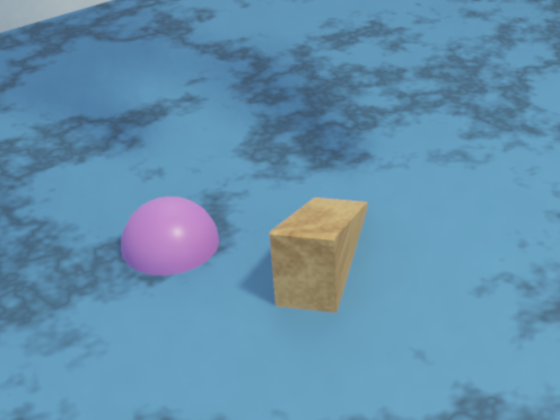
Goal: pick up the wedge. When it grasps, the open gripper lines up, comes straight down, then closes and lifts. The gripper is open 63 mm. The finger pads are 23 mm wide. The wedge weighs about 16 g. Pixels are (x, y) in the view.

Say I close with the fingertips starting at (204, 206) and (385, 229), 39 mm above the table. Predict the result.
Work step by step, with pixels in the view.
Way in: clear.
Between the pads: nothing. They close 7 mm short of it.
Answer: The fingers miss it, and close on air.
